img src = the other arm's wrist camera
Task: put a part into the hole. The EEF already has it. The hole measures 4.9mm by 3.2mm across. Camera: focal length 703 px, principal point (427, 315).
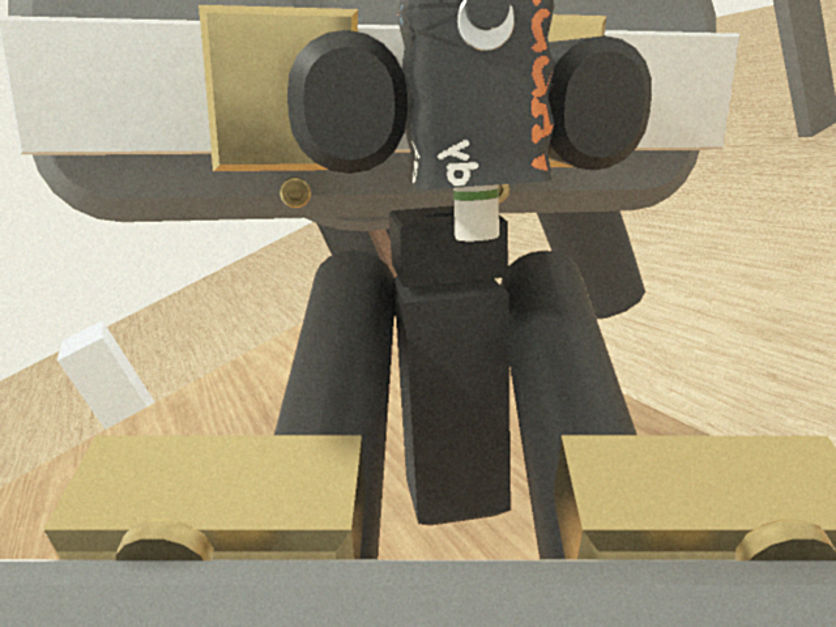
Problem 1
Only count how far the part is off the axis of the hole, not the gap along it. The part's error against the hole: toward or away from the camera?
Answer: Toward

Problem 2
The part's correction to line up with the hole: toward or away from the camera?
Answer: Away

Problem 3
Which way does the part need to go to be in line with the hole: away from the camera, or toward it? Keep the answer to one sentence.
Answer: It needs to go away from the camera.

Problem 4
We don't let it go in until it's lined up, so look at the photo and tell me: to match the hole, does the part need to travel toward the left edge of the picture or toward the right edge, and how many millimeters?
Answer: Toward the left edge, 3.3 mm

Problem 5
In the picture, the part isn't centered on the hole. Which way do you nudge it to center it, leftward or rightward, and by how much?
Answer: Leftward, 3.3 mm

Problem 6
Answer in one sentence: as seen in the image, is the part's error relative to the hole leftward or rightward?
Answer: Its error is rightward.
